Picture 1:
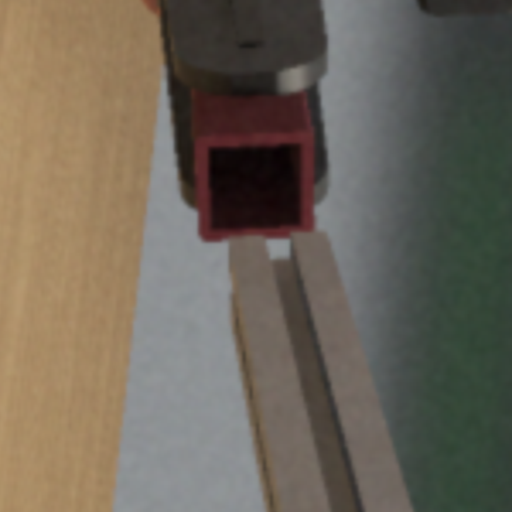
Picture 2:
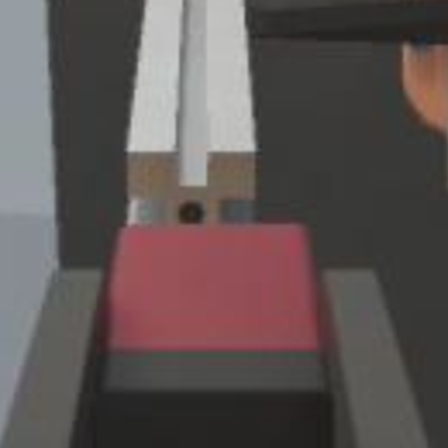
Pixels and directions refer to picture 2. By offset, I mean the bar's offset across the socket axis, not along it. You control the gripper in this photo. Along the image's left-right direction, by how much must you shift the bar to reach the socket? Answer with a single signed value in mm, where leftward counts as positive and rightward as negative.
-1.8 mm
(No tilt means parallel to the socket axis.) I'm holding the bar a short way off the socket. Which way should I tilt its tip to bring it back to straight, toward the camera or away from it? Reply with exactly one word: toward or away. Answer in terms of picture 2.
toward
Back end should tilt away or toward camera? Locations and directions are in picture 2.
away
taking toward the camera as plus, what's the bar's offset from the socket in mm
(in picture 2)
+1.3 mm
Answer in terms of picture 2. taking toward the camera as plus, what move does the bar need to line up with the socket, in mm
-1.3 mm
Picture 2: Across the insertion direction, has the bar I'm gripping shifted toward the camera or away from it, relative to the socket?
It has shifted toward the camera.
